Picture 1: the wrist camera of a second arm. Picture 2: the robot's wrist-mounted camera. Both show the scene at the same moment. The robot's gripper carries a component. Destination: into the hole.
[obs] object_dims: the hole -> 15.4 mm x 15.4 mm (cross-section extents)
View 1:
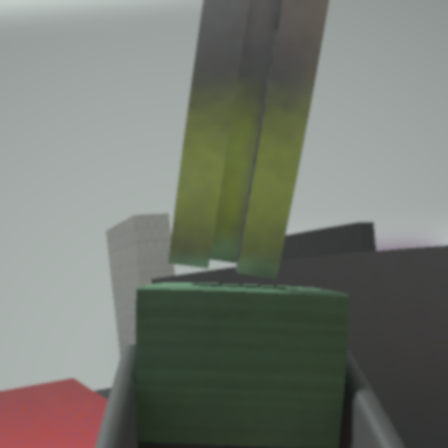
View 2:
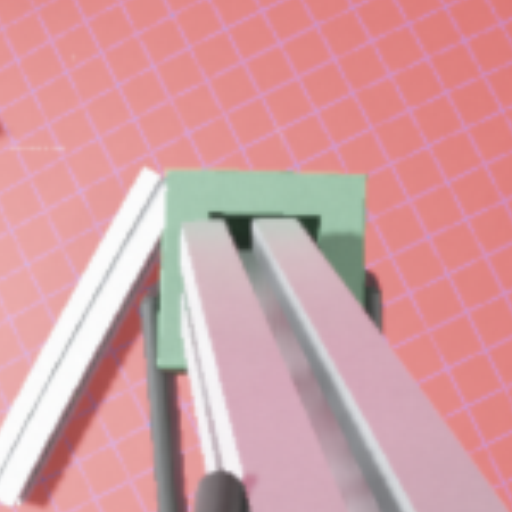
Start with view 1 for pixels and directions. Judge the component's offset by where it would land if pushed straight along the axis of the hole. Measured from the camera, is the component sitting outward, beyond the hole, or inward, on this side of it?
Inward

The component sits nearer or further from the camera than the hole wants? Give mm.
Nearer, 1.5 mm.

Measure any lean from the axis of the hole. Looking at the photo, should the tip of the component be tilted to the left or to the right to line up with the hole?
To the right.

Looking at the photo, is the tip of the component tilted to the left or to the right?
To the left.

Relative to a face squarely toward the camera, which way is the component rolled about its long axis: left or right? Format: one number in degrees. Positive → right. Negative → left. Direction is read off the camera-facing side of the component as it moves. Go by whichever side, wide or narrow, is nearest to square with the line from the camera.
2.6

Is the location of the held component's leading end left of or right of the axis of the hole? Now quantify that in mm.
left, 3.1 mm

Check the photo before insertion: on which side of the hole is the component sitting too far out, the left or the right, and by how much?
The left, 3.1 mm

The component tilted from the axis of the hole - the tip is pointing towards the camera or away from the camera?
away

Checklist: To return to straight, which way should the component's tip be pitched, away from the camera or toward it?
The tip should be pitched 19.4° toward the camera.

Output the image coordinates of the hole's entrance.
x=242, y=286

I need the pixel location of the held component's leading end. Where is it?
x=222, y=254

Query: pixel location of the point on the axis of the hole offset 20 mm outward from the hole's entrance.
x=245, y=158

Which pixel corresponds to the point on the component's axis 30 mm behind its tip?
x=254, y=55

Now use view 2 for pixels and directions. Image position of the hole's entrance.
x=262, y=269

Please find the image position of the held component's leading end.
x=238, y=275

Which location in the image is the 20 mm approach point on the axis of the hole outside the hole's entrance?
x=259, y=247

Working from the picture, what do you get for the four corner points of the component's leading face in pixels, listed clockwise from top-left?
x=180, y=221, x=295, y=218, x=294, y=328, x=182, y=332

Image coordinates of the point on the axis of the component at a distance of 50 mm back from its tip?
x=283, y=388

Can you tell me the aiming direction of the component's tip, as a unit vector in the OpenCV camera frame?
[-0.14, -0.43, 0.89]

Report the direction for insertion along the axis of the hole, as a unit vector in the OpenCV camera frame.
[-0.02, -0.11, 0.99]

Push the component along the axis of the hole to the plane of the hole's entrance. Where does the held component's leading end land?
x=239, y=279

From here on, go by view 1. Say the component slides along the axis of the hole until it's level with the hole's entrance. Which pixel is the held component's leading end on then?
x=221, y=285

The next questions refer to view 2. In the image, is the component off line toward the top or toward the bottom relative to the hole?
Toward the bottom

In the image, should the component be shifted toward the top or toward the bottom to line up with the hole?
Toward the top
